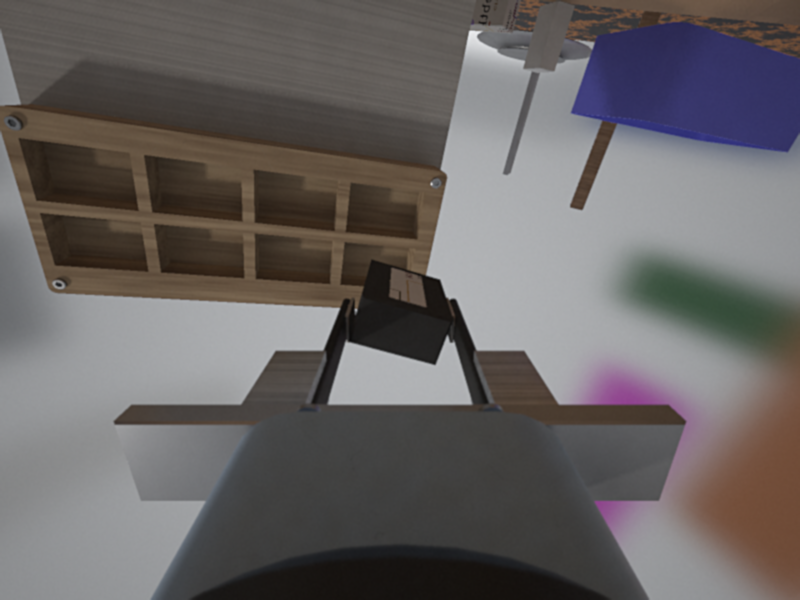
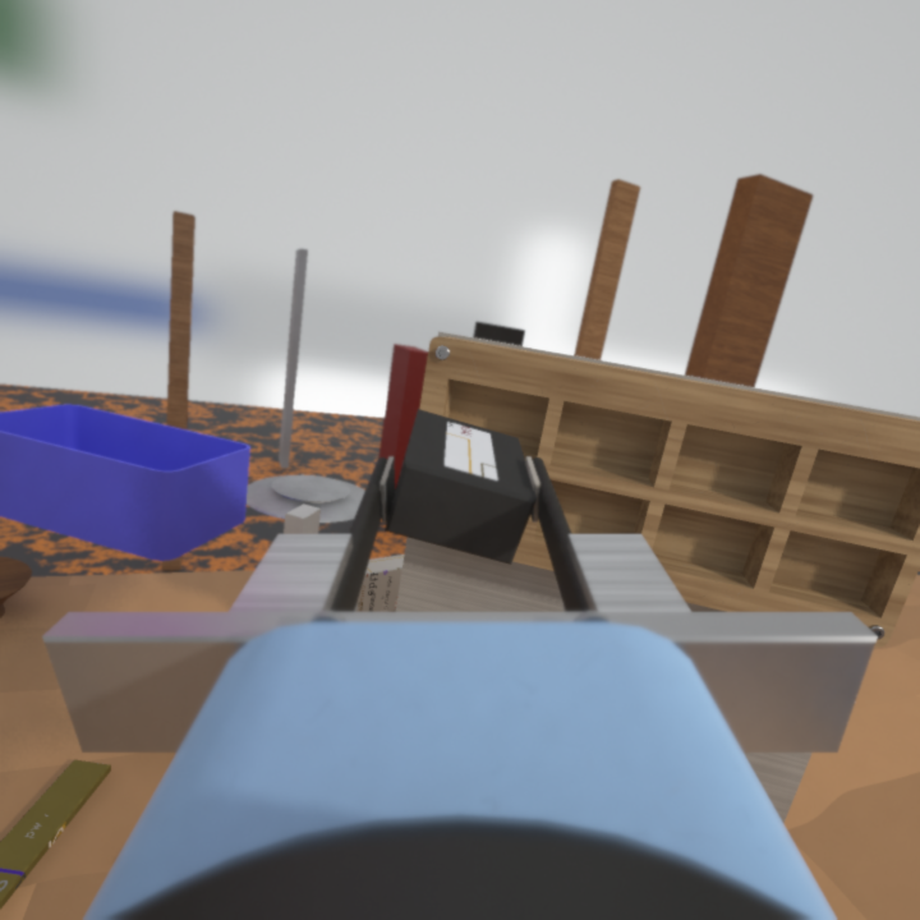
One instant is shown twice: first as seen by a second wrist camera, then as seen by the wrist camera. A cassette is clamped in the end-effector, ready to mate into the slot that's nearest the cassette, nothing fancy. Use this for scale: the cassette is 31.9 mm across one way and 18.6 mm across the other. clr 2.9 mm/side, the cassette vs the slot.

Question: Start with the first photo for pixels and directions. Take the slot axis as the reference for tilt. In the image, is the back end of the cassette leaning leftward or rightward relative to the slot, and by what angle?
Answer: Leftward, 8°
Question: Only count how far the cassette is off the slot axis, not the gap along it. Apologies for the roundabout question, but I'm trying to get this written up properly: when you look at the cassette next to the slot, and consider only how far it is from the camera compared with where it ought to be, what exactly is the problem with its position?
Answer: It's too close to the camera
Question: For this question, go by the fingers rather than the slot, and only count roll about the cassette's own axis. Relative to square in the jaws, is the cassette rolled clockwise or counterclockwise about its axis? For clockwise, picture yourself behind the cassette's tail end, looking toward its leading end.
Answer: clockwise
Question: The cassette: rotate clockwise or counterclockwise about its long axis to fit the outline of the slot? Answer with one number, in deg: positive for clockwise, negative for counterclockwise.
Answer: -8
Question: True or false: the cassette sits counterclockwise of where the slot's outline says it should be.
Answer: False.
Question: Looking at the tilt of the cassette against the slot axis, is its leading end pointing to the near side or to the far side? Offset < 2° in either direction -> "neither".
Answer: far side
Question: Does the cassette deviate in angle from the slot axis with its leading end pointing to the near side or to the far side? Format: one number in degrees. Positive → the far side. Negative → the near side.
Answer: 11
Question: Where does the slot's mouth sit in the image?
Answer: (377,266)
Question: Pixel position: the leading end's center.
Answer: (400,287)
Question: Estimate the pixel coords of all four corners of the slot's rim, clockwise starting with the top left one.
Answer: (344,242), (415,248), (407,289), (340,284)
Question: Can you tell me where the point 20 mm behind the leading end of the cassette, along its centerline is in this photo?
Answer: (400,304)
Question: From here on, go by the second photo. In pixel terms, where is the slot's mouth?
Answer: (492,420)
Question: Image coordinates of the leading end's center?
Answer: (459,450)
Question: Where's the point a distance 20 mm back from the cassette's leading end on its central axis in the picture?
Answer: (459,474)
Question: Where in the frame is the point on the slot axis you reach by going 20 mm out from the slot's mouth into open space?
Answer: (484,429)
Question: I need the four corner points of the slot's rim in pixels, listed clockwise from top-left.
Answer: (448,378), (549,398), (536,462), (437,442)
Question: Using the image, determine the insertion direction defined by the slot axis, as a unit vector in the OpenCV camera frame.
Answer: [0.18, -0.22, 0.96]
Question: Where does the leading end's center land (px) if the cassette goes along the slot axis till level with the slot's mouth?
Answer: (476,431)
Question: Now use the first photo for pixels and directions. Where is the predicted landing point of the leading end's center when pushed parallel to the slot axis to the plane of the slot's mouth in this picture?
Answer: (388,258)
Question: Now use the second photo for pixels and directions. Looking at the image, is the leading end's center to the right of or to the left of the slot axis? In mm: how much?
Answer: 5.9 mm left
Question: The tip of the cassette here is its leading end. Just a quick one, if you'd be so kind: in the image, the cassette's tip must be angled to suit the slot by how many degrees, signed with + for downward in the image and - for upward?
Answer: +8°
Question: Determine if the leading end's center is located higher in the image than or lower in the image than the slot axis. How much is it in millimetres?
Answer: 4.2 mm lower
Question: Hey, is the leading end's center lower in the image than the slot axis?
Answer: yes
